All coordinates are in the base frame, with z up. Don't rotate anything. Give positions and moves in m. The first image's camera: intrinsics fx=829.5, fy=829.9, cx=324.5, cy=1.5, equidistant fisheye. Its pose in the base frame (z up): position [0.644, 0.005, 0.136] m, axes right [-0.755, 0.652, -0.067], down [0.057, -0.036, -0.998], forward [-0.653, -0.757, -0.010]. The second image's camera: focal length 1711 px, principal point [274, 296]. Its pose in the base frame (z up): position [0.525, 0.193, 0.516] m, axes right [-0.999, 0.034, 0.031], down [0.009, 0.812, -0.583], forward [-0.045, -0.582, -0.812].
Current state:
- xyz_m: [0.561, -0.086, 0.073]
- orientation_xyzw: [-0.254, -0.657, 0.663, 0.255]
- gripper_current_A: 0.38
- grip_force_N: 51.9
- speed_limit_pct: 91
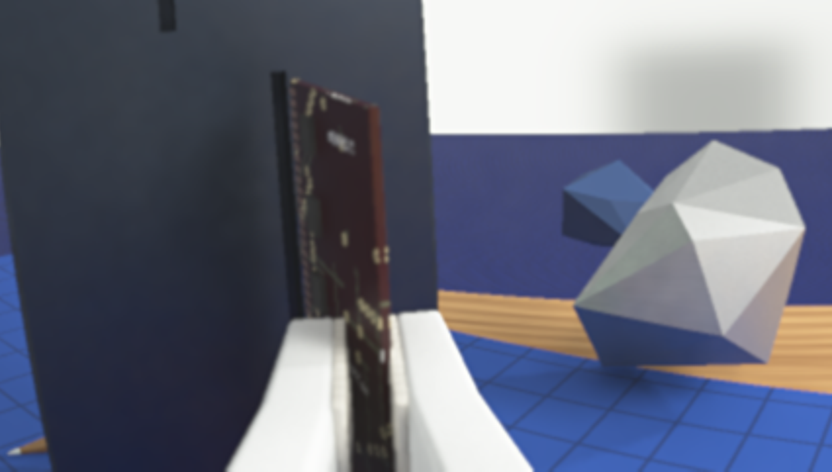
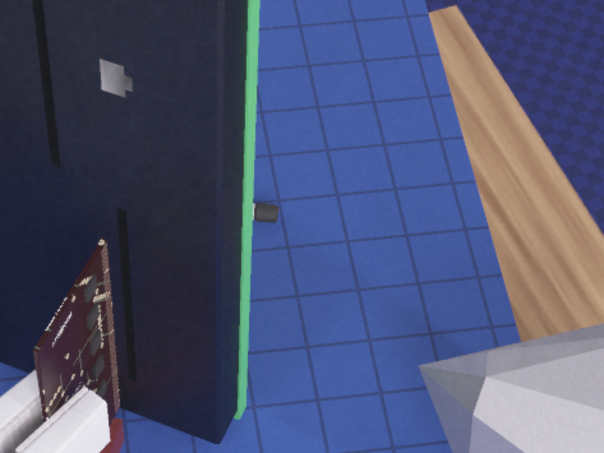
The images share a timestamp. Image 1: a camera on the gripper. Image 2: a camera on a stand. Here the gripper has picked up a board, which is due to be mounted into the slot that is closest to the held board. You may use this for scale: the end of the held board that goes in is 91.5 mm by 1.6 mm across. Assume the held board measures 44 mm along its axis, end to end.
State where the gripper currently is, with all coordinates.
[0.561, -0.086, 0.073]

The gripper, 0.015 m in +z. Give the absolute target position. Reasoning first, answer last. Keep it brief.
Now at [0.561, -0.086, 0.073]
Move by [0.000, 0.000, 0.015]
x: 0.561 + 0.000 = 0.561
y: -0.086 + 0.000 = -0.086
z: 0.073 + 0.015 = 0.088
=> [0.561, -0.086, 0.088]
